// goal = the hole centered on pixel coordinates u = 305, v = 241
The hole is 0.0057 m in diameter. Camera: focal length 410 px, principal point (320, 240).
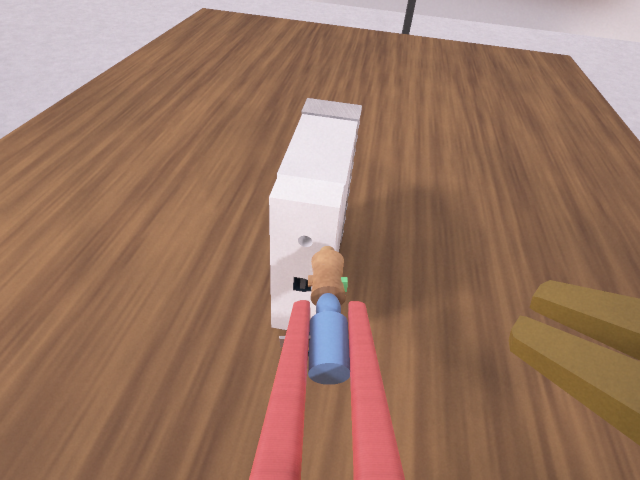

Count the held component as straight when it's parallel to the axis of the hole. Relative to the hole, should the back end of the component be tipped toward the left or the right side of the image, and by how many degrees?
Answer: Toward the left side, 8.8 degrees
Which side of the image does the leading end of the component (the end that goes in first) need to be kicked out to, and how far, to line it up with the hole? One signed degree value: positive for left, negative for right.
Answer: -8.8°
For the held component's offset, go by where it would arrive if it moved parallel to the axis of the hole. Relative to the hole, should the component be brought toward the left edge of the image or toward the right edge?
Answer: It should be brought toward the left edge.
